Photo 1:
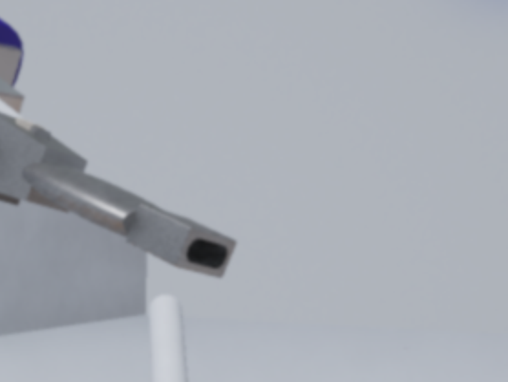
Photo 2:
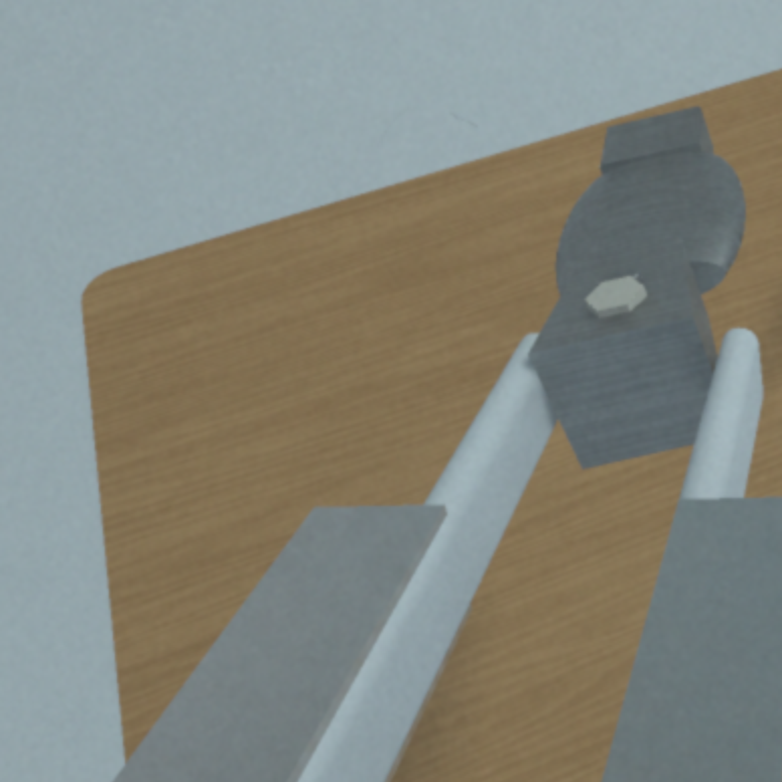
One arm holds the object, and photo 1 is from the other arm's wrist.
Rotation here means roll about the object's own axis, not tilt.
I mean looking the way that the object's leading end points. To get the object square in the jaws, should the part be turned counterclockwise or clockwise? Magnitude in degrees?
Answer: clockwise, 9°
